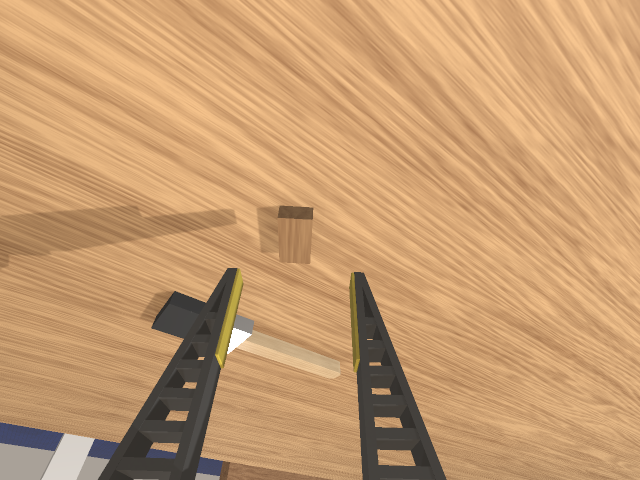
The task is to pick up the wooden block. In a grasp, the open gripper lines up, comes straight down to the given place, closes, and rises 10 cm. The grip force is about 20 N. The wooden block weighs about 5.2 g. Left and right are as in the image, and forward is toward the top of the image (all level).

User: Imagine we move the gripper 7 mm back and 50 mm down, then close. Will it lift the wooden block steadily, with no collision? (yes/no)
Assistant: yes

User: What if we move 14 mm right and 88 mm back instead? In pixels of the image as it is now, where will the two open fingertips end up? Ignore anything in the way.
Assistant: [286, 361] and [362, 364]

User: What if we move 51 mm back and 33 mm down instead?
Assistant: [265, 285] and [342, 288]
